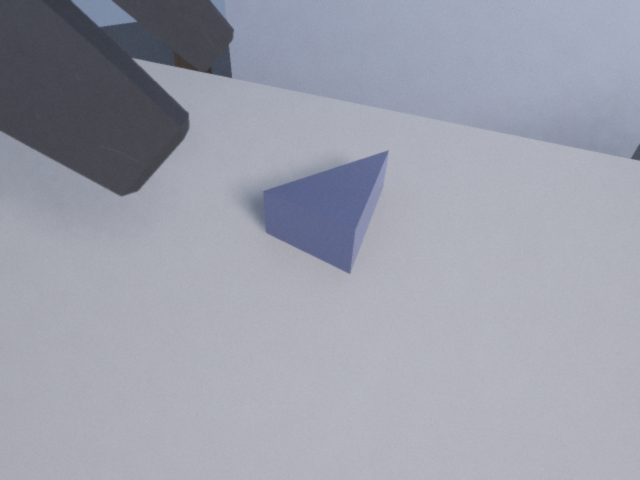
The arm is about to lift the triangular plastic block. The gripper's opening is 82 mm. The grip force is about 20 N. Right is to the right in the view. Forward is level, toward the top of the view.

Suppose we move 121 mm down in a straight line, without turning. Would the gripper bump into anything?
Yes
